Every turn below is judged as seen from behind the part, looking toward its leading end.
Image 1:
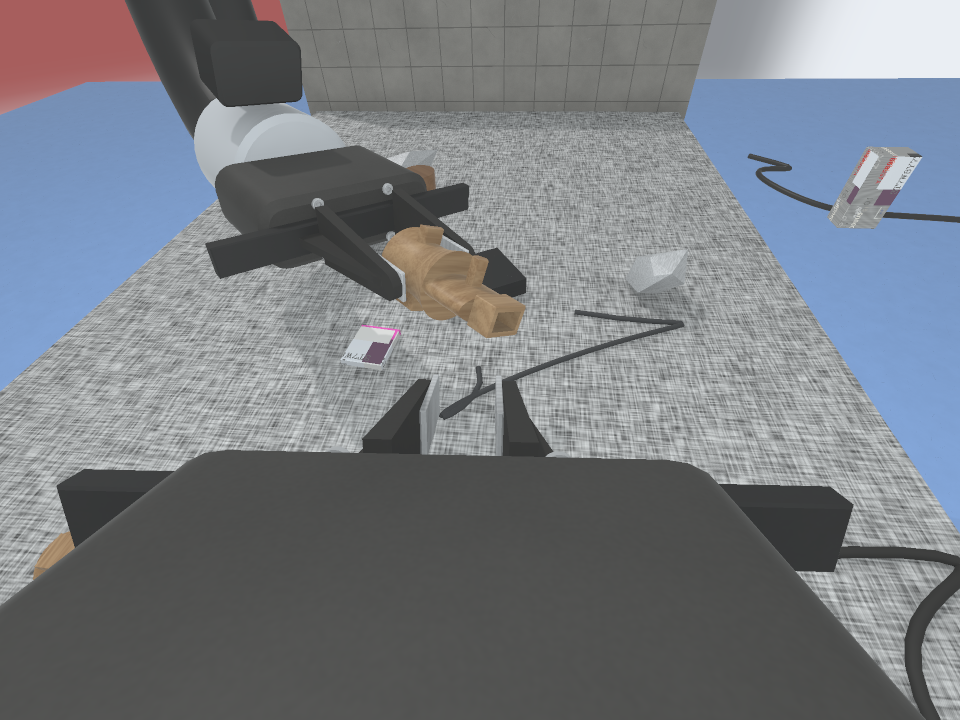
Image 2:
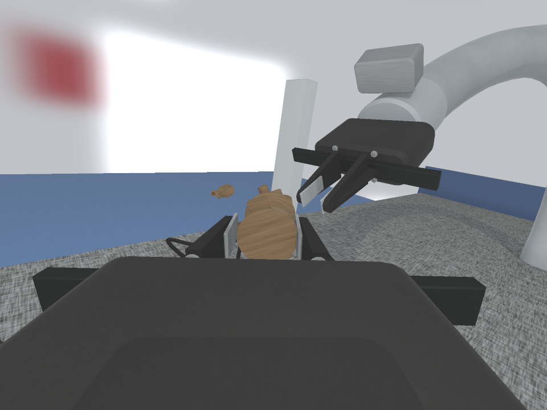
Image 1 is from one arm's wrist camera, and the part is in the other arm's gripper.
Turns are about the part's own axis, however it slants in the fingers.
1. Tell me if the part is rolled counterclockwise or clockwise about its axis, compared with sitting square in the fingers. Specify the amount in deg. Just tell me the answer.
Counterclockwise, 19 degrees
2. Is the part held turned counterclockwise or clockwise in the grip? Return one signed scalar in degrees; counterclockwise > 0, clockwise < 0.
19
